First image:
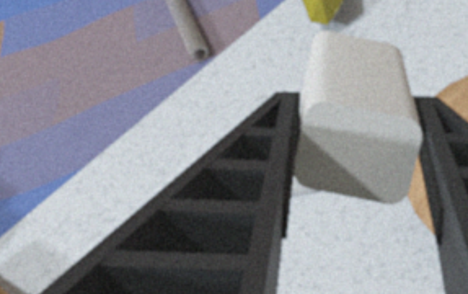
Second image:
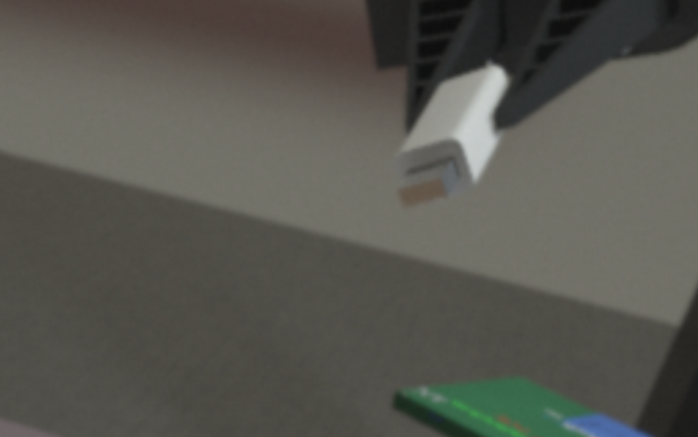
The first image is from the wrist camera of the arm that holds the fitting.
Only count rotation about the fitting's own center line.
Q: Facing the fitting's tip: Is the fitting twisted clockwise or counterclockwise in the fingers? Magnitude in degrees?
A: counterclockwise, 10 degrees
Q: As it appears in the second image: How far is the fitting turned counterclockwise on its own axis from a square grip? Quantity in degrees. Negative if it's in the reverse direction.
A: 10
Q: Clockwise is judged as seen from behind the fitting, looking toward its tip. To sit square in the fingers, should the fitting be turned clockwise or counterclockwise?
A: counterclockwise
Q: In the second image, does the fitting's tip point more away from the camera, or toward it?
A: toward
